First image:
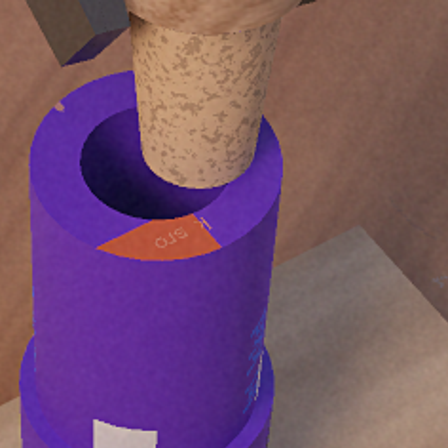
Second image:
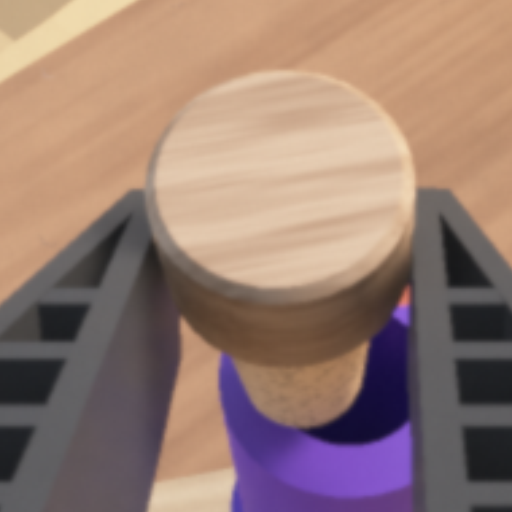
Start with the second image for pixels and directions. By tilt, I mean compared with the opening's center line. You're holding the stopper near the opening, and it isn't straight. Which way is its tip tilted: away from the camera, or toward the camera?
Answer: away
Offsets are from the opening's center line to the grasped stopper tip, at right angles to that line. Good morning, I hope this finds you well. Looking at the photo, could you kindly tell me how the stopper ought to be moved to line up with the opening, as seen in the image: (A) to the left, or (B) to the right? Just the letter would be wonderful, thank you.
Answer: B
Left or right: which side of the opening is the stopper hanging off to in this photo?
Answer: left
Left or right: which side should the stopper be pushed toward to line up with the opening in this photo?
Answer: right
